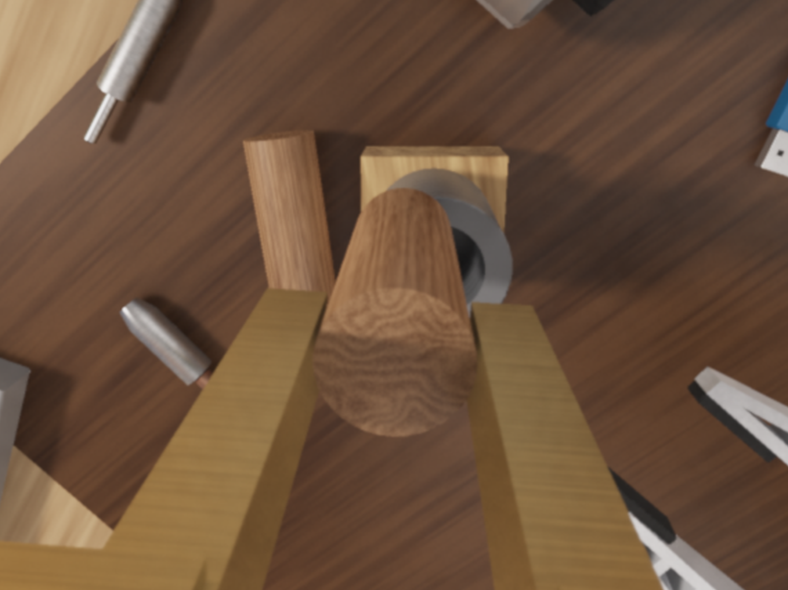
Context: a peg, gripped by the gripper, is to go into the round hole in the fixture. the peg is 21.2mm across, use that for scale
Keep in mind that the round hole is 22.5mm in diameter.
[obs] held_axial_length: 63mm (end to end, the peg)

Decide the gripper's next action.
Shift the peg 7 mm right and 11 mm away from the camera. Then slide it straight in.
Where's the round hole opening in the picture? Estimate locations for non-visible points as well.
(437, 271)
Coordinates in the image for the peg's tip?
(403, 234)
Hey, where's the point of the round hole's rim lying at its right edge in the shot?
(485, 269)
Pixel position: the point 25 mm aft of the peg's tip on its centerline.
(400, 271)
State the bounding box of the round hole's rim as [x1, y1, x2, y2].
[389, 225, 485, 314]
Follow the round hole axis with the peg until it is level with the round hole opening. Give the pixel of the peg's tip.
(403, 227)
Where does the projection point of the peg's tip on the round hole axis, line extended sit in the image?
(438, 279)
